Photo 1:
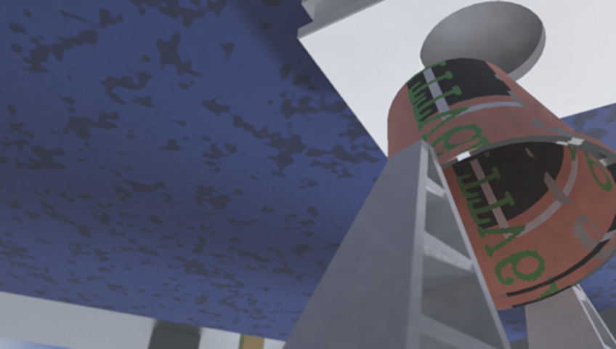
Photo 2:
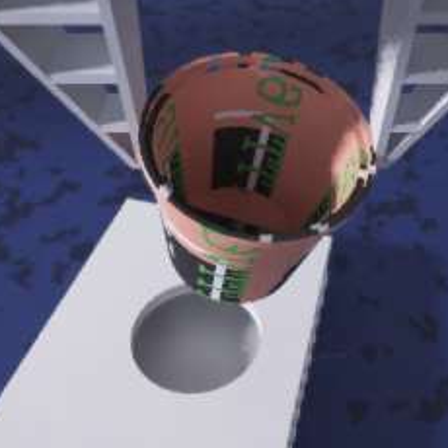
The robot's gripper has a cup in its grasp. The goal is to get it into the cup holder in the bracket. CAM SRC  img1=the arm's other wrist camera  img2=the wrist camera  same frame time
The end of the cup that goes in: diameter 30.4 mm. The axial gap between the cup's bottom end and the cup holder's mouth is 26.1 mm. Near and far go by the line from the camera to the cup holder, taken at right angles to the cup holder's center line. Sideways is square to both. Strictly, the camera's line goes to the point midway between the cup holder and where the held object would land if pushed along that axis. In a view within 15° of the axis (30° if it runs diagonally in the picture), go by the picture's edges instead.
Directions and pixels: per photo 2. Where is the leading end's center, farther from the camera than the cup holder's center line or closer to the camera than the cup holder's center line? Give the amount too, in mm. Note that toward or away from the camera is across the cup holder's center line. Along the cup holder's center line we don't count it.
5.3 mm farther
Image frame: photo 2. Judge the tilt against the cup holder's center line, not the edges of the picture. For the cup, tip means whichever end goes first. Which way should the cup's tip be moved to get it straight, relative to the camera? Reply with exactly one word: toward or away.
toward
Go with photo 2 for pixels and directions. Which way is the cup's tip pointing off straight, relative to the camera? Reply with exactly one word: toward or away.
away
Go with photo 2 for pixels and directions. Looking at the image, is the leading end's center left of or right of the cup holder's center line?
Right
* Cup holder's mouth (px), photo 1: (480, 52)
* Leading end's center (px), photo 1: (450, 117)
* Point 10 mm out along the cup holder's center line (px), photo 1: (485, 78)
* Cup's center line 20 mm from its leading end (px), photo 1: (474, 169)
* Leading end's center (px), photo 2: (233, 241)
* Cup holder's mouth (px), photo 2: (196, 332)
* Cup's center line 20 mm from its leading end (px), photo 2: (245, 193)
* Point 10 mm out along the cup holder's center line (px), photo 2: (194, 307)
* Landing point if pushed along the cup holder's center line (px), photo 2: (235, 312)
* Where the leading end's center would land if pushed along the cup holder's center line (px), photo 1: (441, 44)
